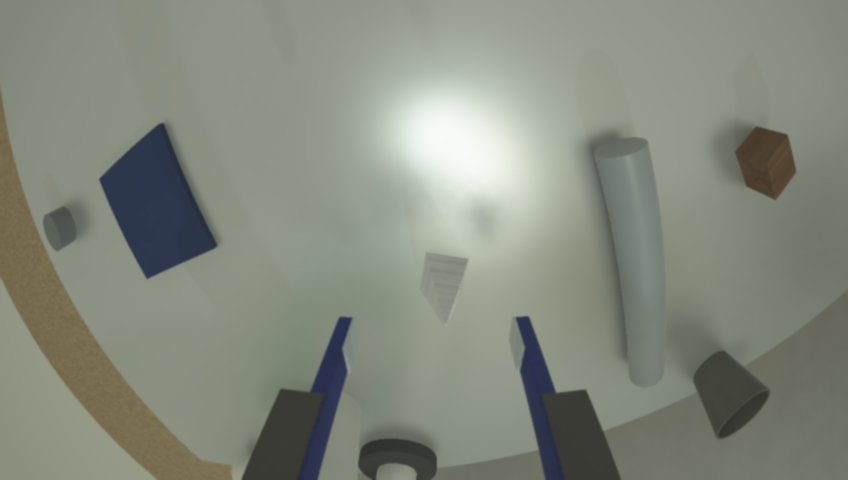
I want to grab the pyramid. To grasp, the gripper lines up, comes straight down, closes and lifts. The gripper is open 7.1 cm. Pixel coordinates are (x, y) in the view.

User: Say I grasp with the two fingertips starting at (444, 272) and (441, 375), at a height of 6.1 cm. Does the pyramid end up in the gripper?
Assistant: No
